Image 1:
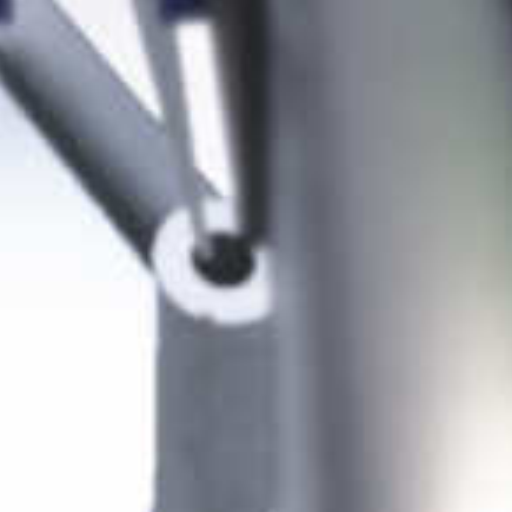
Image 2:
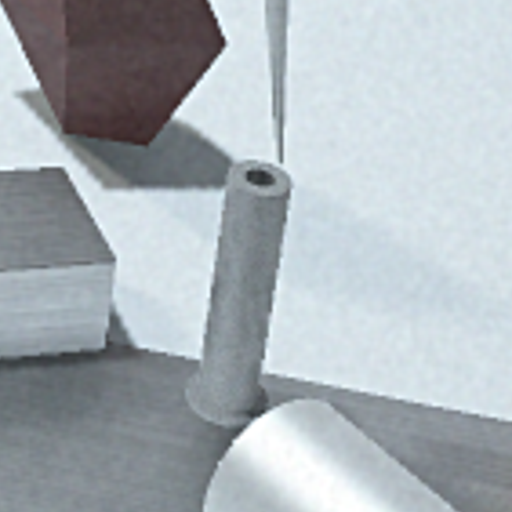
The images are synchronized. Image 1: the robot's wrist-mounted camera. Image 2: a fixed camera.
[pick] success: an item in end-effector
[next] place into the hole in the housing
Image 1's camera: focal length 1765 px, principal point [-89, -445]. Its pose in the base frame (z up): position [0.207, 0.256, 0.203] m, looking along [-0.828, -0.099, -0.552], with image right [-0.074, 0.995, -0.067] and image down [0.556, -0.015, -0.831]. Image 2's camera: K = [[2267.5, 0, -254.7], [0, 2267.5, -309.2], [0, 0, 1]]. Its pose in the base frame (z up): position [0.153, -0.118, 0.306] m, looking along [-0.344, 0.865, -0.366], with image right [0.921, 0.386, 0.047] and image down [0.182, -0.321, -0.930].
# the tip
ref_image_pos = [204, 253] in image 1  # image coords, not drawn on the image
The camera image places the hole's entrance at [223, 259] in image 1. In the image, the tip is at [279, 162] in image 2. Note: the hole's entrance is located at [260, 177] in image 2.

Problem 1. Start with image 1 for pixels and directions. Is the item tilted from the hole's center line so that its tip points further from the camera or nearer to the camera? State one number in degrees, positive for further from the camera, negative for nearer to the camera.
-6
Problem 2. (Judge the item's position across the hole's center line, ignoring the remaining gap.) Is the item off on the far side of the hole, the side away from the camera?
No
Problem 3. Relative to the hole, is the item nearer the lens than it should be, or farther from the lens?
Nearer
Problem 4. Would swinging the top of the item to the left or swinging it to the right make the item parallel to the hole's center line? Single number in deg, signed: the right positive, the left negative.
10
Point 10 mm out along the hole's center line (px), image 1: [227, 186]
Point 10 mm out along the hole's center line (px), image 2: [266, 133]
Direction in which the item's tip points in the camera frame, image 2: [0.13, 0.88, 0.46]
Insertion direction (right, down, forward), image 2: [-0.05, 0.93, 0.37]
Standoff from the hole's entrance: 6 mm
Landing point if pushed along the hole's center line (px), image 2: [275, 187]
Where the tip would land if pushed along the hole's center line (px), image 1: [202, 293]
